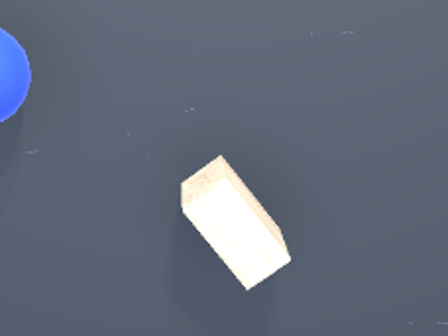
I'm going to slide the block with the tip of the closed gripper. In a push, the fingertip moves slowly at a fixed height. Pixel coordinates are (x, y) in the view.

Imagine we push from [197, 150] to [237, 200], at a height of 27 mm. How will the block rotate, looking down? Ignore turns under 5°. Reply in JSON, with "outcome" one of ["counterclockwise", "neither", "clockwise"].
{"outcome": "clockwise"}
